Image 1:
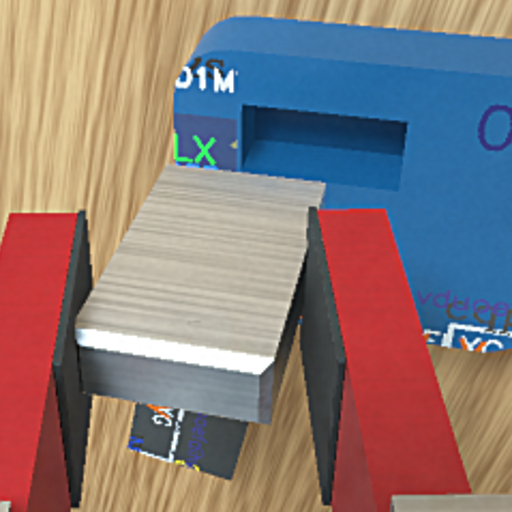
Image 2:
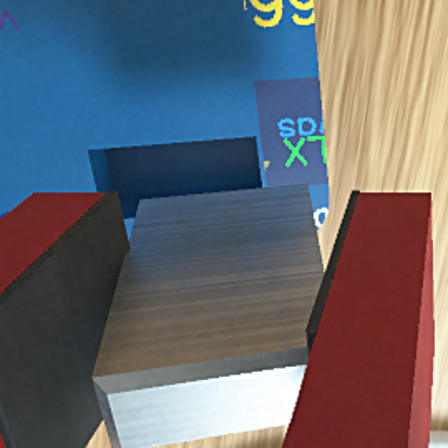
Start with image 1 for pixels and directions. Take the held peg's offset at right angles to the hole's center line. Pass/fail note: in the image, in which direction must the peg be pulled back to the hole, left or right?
Right

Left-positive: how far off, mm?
7.8 mm

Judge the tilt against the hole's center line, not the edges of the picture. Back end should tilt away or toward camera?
away

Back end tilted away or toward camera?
toward
